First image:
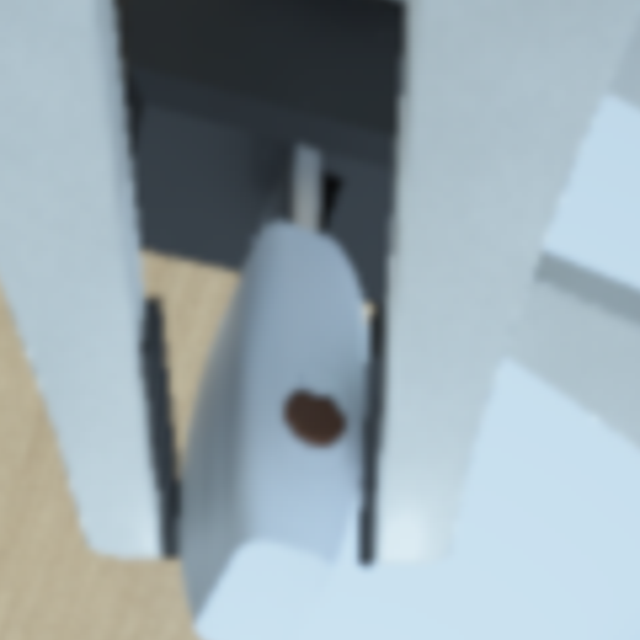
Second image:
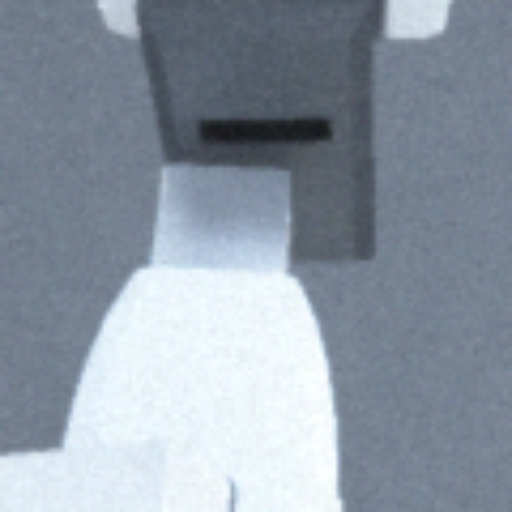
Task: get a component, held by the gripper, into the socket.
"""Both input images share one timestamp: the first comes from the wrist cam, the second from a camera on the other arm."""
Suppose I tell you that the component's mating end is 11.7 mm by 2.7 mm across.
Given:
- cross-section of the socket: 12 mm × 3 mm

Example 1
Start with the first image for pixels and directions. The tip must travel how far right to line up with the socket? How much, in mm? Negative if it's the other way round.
+3
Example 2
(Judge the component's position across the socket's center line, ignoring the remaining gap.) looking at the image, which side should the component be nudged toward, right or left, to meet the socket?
right
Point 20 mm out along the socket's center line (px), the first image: x=317, y=368
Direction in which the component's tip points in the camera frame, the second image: [0.01, -0.81, 0.59]
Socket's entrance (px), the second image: x=265, y=130
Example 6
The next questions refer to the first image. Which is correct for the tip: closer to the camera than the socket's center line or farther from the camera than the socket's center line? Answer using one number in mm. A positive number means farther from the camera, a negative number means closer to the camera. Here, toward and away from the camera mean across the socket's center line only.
-5
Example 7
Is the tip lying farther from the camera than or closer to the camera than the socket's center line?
Closer
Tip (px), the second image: x=227, y=175
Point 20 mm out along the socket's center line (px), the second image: x=255, y=307
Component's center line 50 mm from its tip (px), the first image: x=262, y=600
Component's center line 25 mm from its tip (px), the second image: x=206, y=417
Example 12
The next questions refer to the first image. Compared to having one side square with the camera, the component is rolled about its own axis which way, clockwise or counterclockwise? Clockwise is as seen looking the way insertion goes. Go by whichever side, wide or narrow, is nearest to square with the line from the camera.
Clockwise
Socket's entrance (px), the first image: x=313, y=223
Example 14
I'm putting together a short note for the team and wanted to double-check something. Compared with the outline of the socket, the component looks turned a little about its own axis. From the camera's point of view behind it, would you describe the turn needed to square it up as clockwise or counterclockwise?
Counterclockwise
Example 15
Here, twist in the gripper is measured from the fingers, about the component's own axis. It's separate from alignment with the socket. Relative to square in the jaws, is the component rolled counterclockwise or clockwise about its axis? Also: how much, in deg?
Clockwise, 22.2°
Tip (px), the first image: x=286, y=195
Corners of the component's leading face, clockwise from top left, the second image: x=166, y=163, x=288, y=170, x=287, y=188, x=167, y=181
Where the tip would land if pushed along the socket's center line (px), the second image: x=228, y=162
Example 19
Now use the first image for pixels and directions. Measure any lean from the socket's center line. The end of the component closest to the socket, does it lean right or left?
It leans right.
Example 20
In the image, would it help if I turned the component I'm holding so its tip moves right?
No
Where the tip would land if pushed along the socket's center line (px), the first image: x=286, y=183
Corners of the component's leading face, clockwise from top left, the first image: x=295, y=143, x=320, y=153, x=277, y=244, x=253, y=235
